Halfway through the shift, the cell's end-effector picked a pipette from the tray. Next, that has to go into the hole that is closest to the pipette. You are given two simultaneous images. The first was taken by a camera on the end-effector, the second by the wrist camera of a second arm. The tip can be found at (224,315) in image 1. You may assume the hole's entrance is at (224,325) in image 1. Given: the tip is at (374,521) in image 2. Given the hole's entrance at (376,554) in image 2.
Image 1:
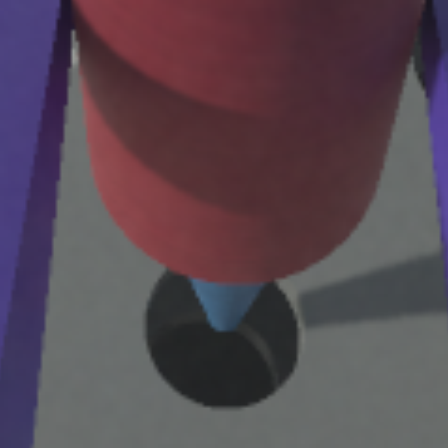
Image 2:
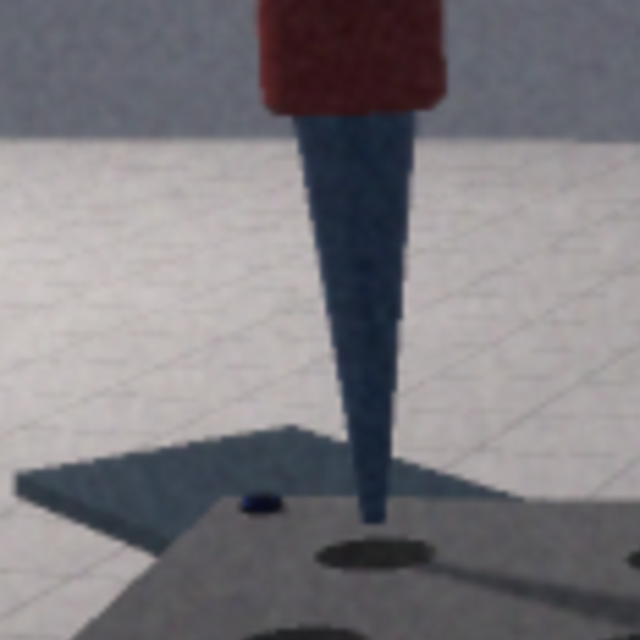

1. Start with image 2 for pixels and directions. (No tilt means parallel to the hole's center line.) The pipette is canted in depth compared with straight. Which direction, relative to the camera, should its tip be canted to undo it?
Away from the camera
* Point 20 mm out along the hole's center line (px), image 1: (248,250)
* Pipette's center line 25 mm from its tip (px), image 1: (232,202)
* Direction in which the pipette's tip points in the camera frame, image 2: [0.05, 0.97, 0.25]
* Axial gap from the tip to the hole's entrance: 2.9 mm
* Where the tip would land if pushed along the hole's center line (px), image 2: (375,553)
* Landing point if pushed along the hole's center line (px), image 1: (221,325)
